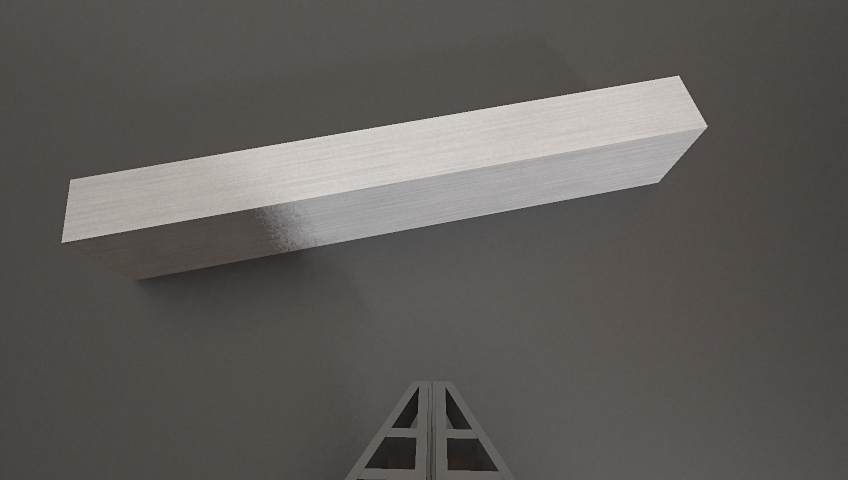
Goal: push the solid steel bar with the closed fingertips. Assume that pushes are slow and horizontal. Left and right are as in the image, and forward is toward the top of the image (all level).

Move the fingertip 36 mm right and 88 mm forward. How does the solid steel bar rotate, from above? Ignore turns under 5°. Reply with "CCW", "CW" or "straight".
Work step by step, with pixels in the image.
The push goes from (432, 393) to (549, 85).
In the image, it goes mostly up.
The center of mass is at (397, 181). Projected to the push's height, it's at (396, 168).
The push's line passes right of the center of mass.
Pushing up, right of the center of mass, turns it counterclockwise.
Answer: CCW

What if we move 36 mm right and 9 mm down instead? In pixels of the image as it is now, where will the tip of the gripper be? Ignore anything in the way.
(581, 396)
